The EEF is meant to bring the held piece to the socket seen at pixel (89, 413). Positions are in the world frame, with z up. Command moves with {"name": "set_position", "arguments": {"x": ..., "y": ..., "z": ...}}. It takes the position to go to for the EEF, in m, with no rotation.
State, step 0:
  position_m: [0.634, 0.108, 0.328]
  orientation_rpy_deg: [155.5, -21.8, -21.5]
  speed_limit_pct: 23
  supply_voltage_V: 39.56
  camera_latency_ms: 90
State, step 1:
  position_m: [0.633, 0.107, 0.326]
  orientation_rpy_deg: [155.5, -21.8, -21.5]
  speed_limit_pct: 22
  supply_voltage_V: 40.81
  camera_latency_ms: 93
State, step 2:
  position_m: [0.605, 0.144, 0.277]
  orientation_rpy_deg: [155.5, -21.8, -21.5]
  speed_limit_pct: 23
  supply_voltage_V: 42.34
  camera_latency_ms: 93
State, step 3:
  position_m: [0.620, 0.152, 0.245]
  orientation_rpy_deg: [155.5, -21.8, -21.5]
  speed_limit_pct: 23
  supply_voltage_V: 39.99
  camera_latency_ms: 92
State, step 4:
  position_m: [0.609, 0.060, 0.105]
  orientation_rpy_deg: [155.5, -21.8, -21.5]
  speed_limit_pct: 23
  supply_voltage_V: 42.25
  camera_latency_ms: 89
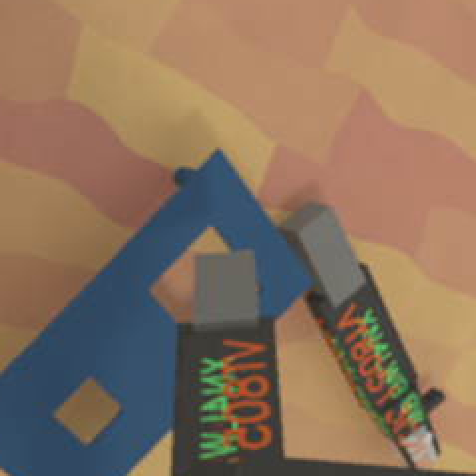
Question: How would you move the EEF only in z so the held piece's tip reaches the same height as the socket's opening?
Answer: {"name": "set_position", "arguments": {"x": 0.609, "y": 0.060, "z": 0.075}}
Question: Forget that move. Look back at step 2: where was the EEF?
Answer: [0.605, 0.144, 0.277]
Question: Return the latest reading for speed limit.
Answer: 23%
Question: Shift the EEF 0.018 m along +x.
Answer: {"name": "set_position", "arguments": {"x": 0.627, "y": 0.060, "z": 0.105}}
